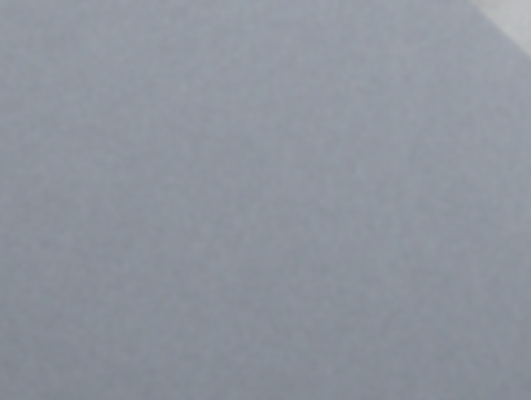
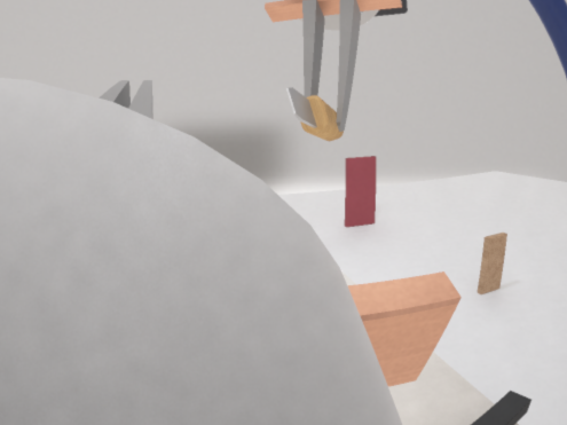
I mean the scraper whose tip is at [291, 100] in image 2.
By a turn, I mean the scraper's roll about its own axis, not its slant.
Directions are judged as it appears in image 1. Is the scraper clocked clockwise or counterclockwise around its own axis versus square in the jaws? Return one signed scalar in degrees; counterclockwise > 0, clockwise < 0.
-18
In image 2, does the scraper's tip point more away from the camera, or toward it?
Toward
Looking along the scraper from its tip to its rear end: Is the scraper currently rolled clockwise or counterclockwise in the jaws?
Counterclockwise
